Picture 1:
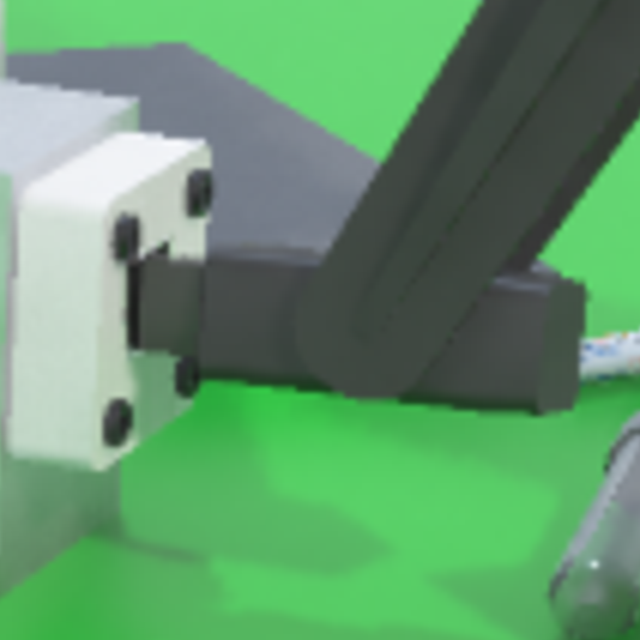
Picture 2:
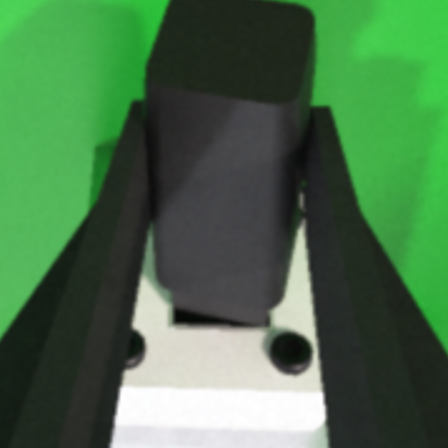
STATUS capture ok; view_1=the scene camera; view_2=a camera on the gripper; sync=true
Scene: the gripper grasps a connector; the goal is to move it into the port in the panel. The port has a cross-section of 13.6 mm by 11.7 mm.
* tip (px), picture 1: (157, 303)
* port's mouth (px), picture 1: (146, 298)
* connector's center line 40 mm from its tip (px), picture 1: (482, 338)
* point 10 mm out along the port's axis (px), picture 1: (224, 311)
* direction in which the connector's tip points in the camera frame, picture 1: [-0.86, -0.10, 0.49]
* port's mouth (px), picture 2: (221, 290)
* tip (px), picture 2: (227, 283)
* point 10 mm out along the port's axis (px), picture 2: (223, 249)
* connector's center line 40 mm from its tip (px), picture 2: (230, 100)
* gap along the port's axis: 2 mm
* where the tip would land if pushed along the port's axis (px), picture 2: (226, 290)
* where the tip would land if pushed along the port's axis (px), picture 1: (143, 300)
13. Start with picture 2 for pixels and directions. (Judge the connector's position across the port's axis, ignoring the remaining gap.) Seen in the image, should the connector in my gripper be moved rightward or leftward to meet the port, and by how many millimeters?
Leftward, 1 mm
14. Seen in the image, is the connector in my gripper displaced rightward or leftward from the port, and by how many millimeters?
Rightward, 1 mm
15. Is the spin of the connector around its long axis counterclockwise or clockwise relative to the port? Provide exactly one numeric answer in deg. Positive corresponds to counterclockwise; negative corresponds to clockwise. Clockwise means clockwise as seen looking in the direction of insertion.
-12
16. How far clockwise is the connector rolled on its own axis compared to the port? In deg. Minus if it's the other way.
12
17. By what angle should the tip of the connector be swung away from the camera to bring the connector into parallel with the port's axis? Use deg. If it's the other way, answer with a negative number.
-2
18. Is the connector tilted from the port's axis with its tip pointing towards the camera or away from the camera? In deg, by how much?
away, 2°
